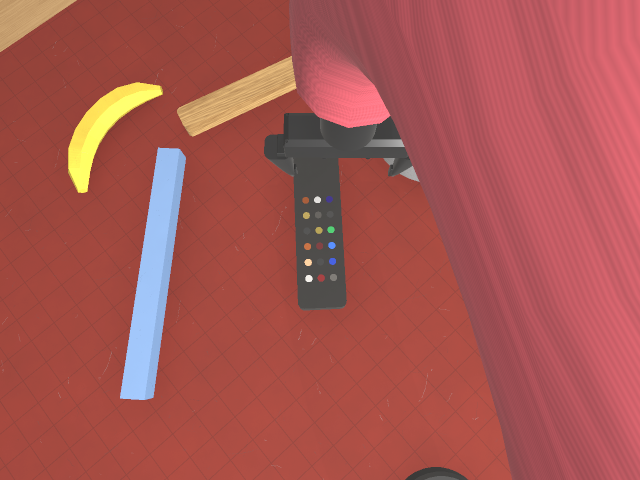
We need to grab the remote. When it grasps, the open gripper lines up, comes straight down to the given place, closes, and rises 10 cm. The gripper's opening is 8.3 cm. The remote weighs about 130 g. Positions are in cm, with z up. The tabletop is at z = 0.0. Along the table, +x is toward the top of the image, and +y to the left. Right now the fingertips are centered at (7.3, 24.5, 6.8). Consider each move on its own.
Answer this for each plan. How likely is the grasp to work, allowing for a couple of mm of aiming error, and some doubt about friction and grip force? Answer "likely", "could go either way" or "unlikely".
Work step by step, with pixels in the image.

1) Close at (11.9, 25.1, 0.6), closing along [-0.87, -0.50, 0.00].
Open fingertips: (314, 124) and (354, 187)
Their height above the table: 0.6 cm
Way in: clear.
The fingers overlap it by 1.3 cm from their tips.
They meet a corner or a slope.
That's too steep for friction to hold.
Answer: unlikely

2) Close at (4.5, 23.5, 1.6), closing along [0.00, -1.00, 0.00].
Open fingertips: (310, 219) and (392, 219)
Their height above the table: 1.6 cm
Way in: a finger hits the remote at (308, 220).
Answer: unlikely

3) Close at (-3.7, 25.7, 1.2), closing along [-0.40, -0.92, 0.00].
Open fingertips: (291, 284) and (369, 318)
Their height above the table: 1.2 cm
Way in: clear.
The fingers overlap it by 0.7 cm from their tips.
They meet a corner or a slope.
That's too steep for friction to hold.
Answer: unlikely

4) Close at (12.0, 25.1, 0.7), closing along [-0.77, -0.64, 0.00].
Open fingertips: (309, 127) and (360, 182)
Their height above the table: 0.7 cm
Way in: clear.
The fingers overlap it by 1.2 cm from their tips.
They meet a corner or a slope.
That's too steep for friction to hold.
Answer: unlikely

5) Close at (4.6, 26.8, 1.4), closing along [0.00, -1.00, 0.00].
Open fingertips: (277, 219) and (359, 219)
Their height above the table: 1.4 cm
Way in: clear.
The fingers overlap it by 0.5 cm from their tips.
Width at the pads: 4.7 cm
Once gripped, the pads press on it head-on.
Weight: about 130 g
Center of mass: (318, 221), 0.1 cm horizontally from the middle of where it's gripped
The pads can hold that.
Answer: likely

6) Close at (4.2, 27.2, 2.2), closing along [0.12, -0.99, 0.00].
Open fingertips: (272, 225) and (355, 215)
Their height above the table: 2.2 cm
Way in: clear.
Between the pads: nothing. They close 0.3 cm short of it.
Answer: unlikely

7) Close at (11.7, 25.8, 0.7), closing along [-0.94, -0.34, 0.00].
Open fingertips: (314, 123) and (341, 191)
Their height above the table: 0.7 cm
Way in: a finger hits the remote at (340, 188).
Answer: unlikely

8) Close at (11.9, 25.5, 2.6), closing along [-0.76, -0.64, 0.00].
Open fingertips: (304, 119) and (357, 176)
Their height above the table: 2.6 cm
Way in: clear.
Between the pads: nothing. They close 0.7 cm short of it.
Answer: unlikely
